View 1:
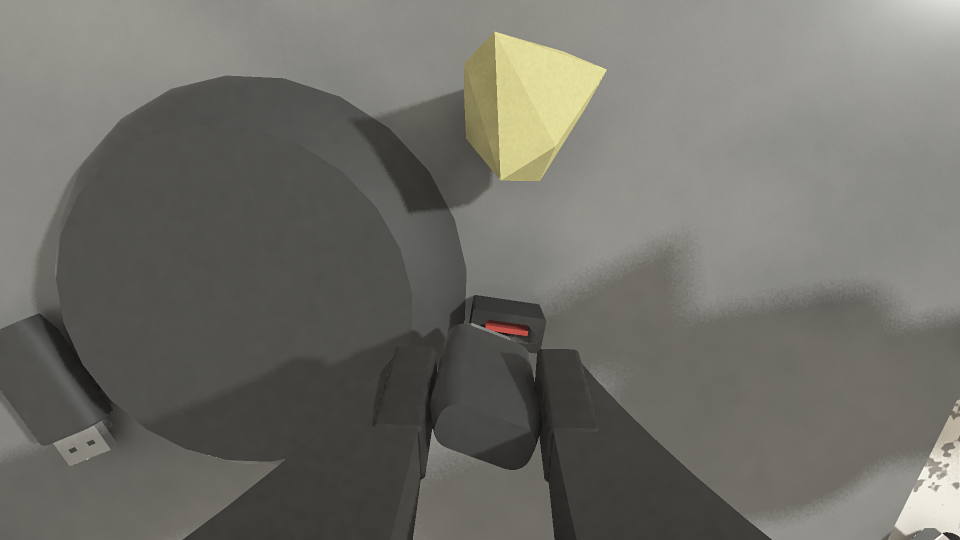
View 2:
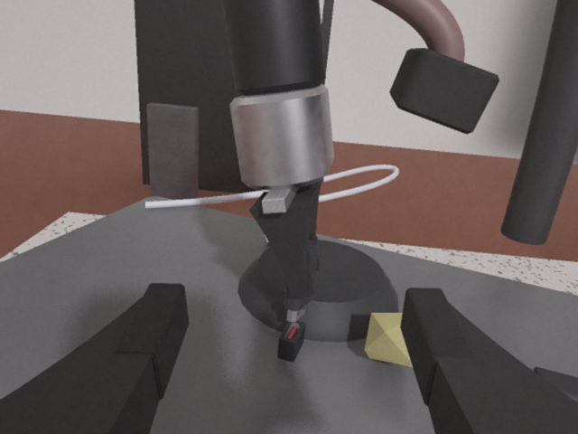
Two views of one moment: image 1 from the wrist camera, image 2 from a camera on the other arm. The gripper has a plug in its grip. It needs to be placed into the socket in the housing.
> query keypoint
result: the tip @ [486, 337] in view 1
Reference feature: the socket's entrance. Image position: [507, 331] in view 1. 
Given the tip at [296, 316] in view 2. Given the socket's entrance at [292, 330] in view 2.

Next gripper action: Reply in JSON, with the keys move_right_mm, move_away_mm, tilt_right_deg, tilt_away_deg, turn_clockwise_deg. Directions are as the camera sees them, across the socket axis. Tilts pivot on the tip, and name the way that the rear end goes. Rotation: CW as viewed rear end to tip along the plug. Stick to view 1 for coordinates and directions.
{"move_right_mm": 5.3, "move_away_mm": 1.4, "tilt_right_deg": 1, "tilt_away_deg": 0, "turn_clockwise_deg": -13}
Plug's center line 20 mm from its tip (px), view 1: [486, 373]
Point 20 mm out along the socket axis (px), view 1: [512, 365]
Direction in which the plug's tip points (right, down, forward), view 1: [0.02, -0.24, 0.97]
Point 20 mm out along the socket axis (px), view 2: [296, 299]
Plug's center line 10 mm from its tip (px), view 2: [298, 300]
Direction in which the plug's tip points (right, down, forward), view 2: [-0.09, 0.93, 0.36]
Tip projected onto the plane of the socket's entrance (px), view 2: [295, 325]
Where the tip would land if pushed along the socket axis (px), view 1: [486, 328]
